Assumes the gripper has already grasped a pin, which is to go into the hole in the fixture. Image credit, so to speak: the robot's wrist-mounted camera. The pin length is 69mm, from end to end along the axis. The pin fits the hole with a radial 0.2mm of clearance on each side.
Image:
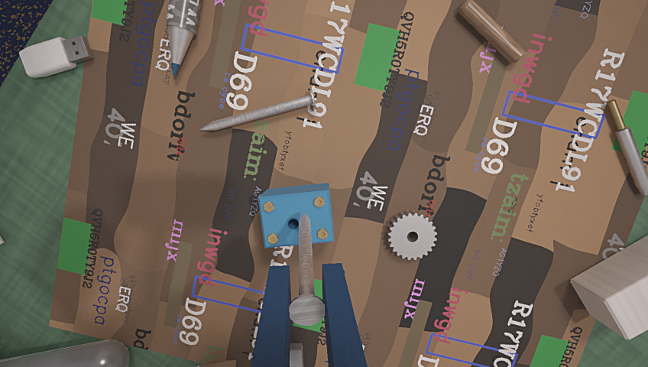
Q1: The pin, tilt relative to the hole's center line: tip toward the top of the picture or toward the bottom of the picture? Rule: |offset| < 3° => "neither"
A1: up

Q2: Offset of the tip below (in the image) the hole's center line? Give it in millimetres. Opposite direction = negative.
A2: -8.3

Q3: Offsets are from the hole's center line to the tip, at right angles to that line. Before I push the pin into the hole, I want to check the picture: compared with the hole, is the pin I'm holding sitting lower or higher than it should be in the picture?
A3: higher
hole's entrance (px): [293, 224]
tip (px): [304, 213]
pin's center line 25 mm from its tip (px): [305, 239]
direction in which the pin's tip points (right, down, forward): [-0.06, -0.38, 0.92]
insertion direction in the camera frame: [0.02, -0.15, 0.99]
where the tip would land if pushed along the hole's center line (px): [305, 209]
